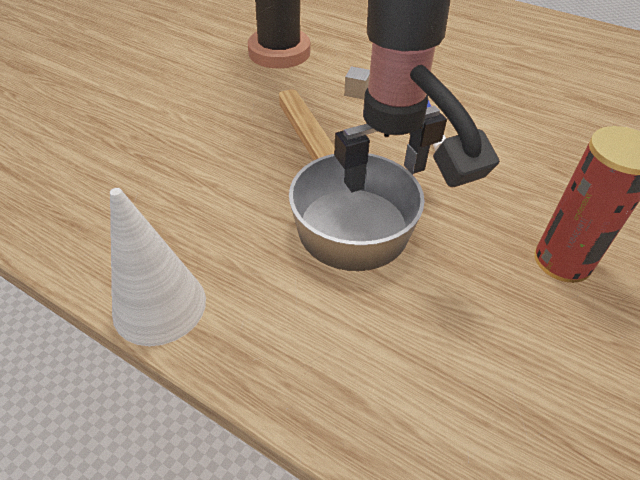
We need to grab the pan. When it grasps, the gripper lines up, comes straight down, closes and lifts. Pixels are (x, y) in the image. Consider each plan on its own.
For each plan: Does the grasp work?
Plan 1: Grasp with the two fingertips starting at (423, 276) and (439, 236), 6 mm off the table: No
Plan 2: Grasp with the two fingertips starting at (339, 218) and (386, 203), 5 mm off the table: No
